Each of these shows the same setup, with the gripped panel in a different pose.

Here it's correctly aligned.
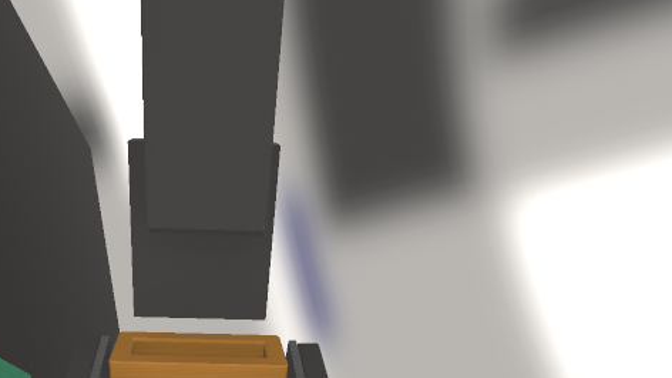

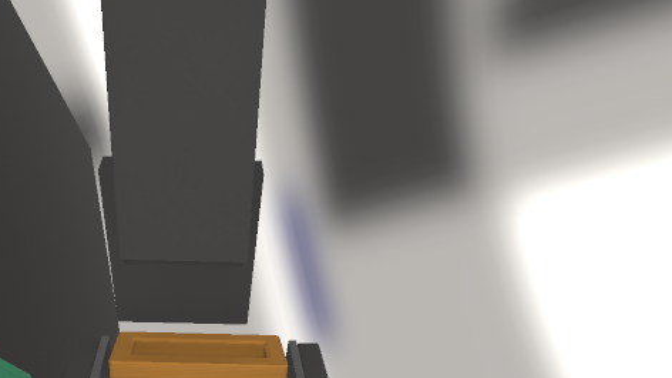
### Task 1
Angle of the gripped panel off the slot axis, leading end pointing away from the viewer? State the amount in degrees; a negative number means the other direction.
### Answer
18.7
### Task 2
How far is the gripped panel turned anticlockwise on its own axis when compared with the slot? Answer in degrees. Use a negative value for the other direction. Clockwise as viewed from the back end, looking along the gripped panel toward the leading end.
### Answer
0.0
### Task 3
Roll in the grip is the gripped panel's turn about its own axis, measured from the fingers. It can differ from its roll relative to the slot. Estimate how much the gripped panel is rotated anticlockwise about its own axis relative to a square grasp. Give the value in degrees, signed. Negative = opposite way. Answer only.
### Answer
0.0
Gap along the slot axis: 7 mm

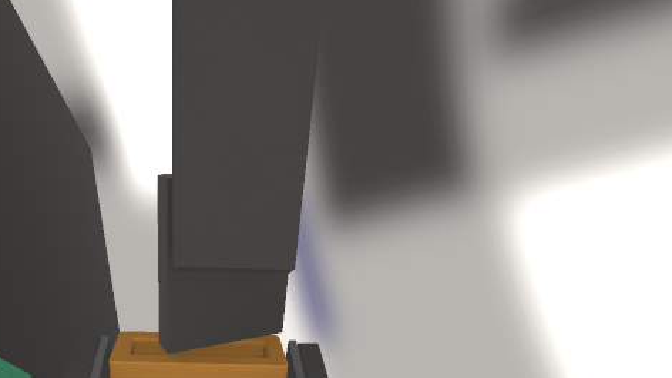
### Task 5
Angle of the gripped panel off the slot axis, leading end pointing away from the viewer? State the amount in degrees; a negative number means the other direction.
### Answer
0.0
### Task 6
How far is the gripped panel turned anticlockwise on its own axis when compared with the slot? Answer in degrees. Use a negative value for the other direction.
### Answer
24.9
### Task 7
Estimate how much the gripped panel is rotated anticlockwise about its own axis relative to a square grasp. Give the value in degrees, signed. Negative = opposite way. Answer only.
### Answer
24.9
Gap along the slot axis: 3 mm

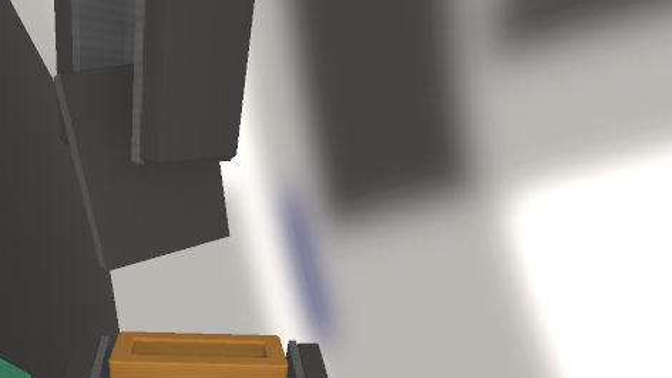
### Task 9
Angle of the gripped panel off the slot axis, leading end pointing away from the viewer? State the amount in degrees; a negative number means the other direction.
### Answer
-0.6
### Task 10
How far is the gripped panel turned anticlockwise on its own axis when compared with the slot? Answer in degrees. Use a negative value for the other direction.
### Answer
27.5
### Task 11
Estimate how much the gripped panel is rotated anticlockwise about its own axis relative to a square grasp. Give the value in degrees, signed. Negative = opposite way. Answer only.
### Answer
-22.5
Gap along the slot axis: 22 mm

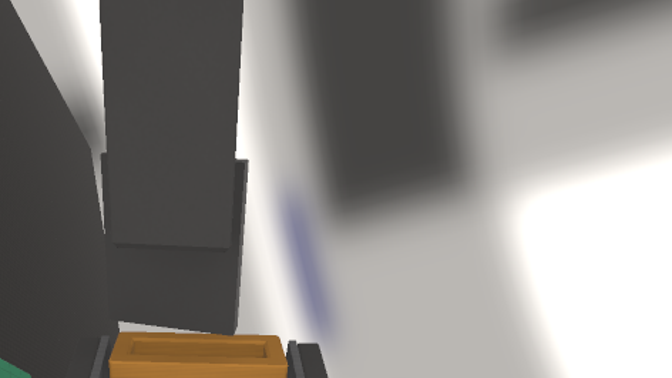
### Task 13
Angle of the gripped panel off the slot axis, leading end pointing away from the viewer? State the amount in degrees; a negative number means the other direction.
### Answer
0.5
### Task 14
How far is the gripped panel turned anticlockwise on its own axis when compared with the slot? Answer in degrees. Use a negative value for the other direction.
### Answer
-12.7
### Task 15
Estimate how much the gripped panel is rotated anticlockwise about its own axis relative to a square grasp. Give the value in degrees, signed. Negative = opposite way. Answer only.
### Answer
-9.1
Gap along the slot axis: 6 mm

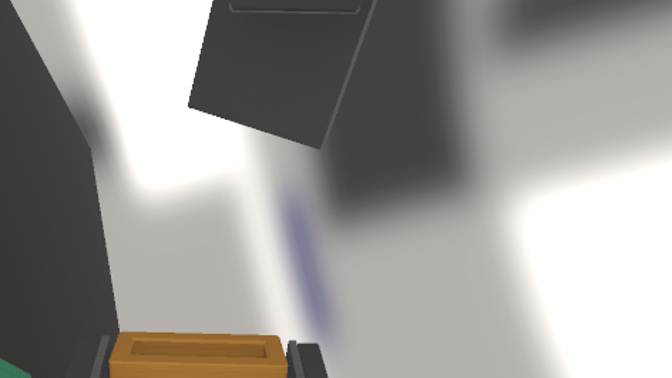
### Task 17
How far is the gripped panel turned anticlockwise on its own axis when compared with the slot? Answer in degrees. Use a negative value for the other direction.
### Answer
-20.9
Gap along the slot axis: 48 mm

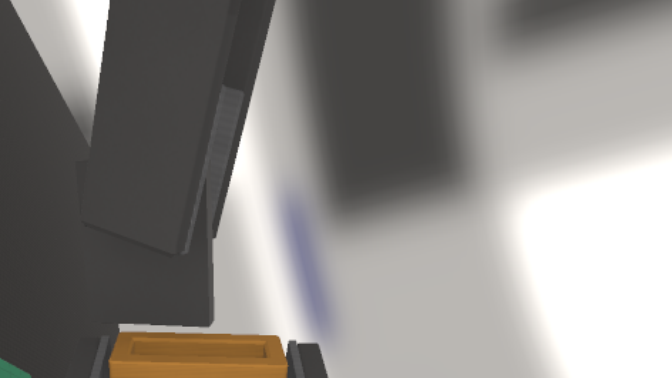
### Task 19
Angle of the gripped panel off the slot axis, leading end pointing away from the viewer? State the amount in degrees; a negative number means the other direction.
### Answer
-7.6
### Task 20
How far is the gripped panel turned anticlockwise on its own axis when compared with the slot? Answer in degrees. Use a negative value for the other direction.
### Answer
-12.7
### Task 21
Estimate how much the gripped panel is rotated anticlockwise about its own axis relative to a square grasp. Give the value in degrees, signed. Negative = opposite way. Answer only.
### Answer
10.0
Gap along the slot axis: 4 mm

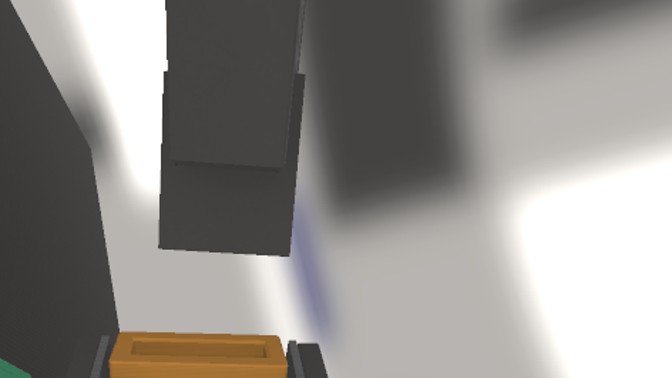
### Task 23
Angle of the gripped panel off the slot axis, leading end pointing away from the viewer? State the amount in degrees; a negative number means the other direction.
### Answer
-11.8
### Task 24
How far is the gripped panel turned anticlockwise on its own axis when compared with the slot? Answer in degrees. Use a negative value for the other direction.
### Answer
-7.5
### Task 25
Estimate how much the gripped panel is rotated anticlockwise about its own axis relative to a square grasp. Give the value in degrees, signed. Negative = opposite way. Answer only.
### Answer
4.8
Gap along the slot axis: 22 mm
